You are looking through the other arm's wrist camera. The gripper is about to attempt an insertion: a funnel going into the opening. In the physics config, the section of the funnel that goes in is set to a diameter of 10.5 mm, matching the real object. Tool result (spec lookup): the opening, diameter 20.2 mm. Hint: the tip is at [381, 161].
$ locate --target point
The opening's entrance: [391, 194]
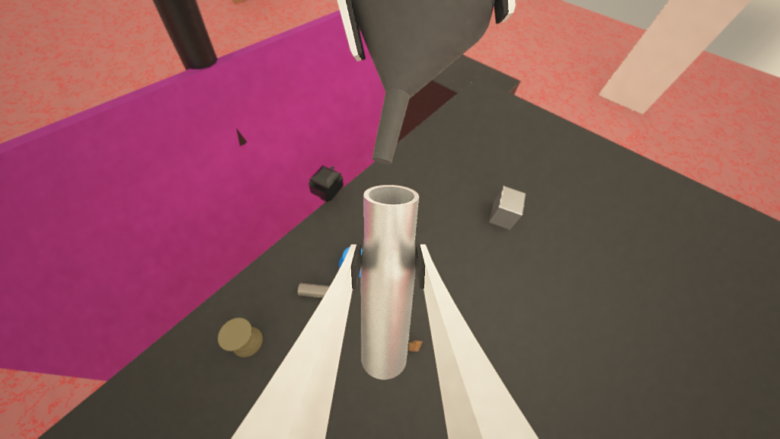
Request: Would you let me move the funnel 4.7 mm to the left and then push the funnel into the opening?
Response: No. That move goes the wrong way. Tilt the funnel's rear end 11.3 deg to the left and 29.6 deg nearer to the camera, pivoting on its tip. Shift the funnel 4.7 mm to the right. Then push it straight in.
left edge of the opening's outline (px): [368, 194]
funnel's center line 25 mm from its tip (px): [395, 104]
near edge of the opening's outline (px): [391, 204]
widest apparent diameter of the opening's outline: 46 px
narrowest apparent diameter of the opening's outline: 18 px
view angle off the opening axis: 67.4 deg
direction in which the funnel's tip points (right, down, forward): [-0.23, 0.97, -0.04]
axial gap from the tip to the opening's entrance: 14.1 mm
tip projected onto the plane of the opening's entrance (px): [380, 191]
